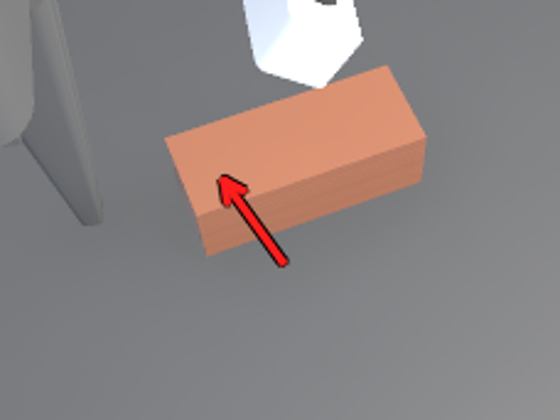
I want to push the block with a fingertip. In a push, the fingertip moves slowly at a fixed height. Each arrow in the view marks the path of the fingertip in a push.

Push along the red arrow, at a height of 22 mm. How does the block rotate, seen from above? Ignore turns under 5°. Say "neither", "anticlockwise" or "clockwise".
clockwise
